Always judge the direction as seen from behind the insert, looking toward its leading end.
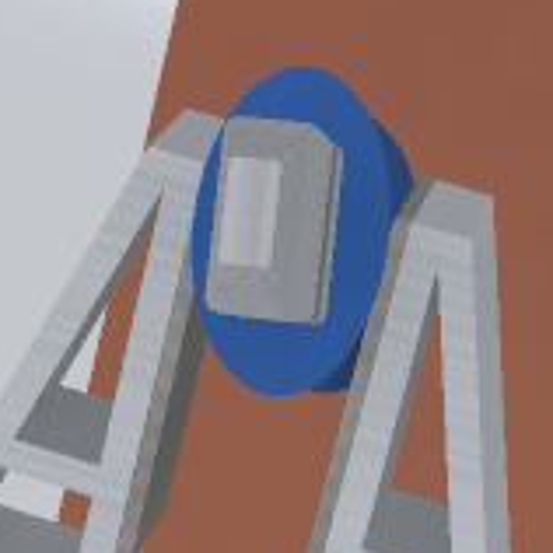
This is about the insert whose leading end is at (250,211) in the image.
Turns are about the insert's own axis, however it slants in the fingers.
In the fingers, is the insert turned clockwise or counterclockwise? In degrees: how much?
clockwise, 10°
